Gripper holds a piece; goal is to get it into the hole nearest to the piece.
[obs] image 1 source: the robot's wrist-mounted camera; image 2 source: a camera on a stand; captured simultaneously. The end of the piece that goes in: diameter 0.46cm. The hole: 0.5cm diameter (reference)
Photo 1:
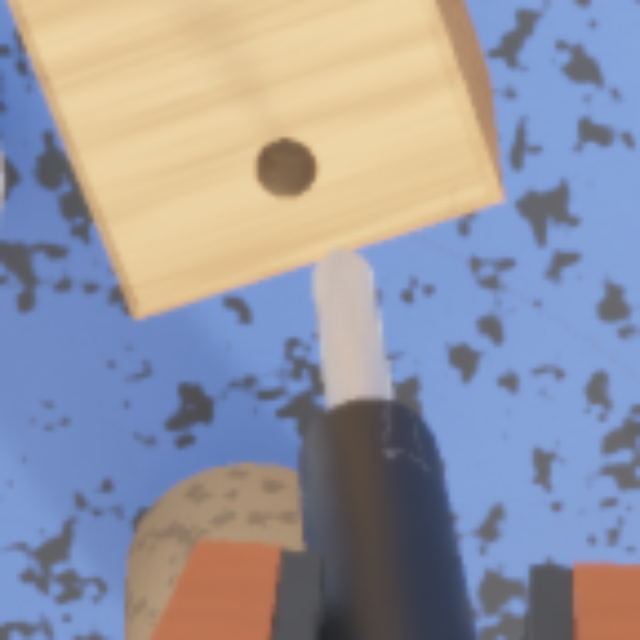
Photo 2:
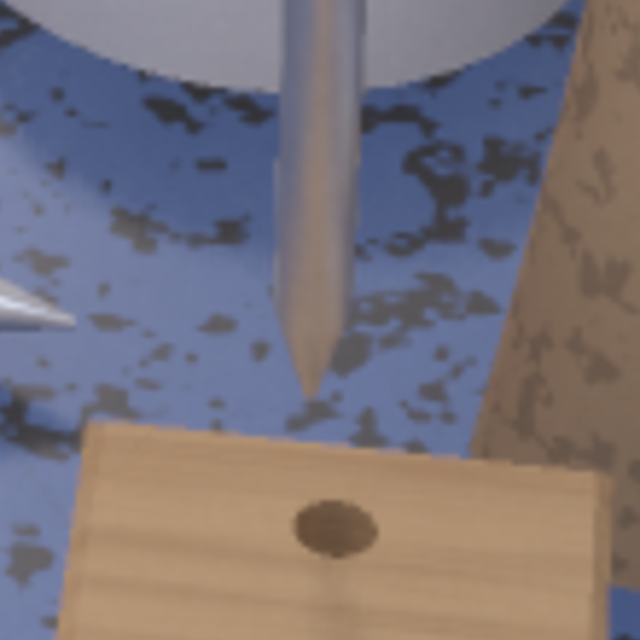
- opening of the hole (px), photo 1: (285, 168)
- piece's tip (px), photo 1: (338, 249)
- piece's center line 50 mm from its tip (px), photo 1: (377, 524)
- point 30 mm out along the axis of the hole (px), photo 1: (267, 307)
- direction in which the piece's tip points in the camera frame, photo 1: [-0.12, -0.35, 0.93]
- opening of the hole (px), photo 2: (335, 528)
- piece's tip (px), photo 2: (309, 395)
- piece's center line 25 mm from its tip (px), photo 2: (322, 50)
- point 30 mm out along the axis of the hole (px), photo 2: (392, 122)
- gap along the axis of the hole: 4.7 mm
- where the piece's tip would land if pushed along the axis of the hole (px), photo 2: (301, 455)
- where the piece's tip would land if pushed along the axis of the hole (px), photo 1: (340, 229)
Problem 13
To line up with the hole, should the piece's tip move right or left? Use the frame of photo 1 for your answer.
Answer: left
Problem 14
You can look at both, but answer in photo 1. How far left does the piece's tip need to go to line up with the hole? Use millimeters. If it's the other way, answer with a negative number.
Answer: +4.7
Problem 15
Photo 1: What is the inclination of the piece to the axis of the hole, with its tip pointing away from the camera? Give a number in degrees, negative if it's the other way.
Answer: +1
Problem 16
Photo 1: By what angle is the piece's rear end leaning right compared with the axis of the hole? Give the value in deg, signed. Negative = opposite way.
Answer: +4
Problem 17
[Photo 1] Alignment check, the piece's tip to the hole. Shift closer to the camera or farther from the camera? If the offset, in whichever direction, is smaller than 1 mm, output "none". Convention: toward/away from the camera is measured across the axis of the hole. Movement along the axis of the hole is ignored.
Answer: closer
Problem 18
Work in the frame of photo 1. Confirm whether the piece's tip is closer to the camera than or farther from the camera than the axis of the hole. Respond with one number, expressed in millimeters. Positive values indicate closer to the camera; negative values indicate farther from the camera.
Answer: -4.6
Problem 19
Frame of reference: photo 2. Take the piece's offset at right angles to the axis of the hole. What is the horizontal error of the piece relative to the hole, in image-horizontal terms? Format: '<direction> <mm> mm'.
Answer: left 2.5 mm
